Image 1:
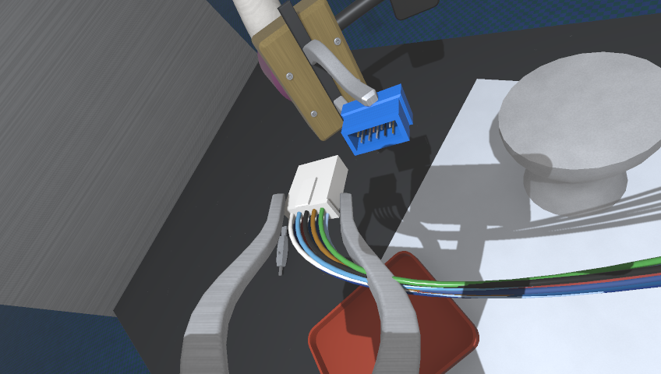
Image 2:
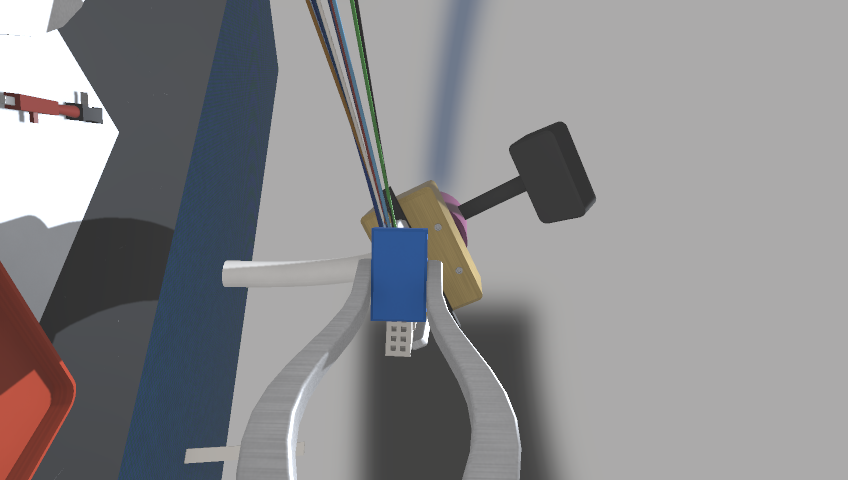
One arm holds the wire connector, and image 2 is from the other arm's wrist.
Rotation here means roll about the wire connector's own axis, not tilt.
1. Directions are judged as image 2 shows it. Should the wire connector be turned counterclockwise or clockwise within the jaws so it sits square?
counterclockwise
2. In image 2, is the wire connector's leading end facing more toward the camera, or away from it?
toward
